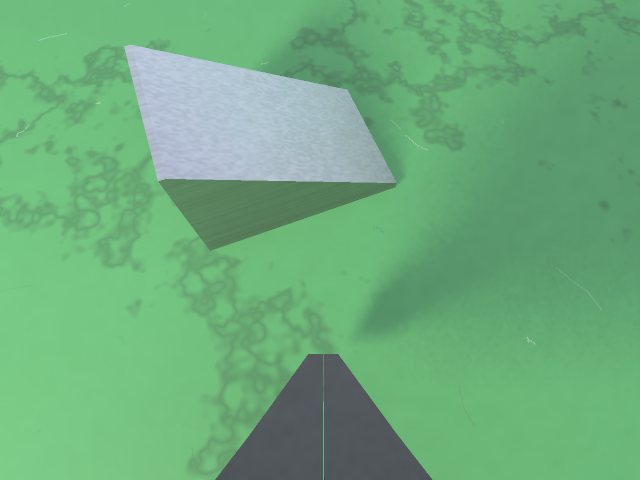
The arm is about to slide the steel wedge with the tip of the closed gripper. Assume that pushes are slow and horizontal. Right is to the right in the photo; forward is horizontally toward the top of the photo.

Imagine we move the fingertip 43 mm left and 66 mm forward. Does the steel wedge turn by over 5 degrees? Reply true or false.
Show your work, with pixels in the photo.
The push goes from (323, 368) to (201, 170).
In the photo, it goes mostly up.
The center of mass is at (251, 149). Projected to the push's height, it's at (253, 156).
The push's line passes left of the center of mass.
Pushing up, left of the center of mass, turns it clockwise.
Answer: true

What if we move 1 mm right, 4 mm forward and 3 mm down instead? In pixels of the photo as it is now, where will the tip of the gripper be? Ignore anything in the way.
(325, 356)
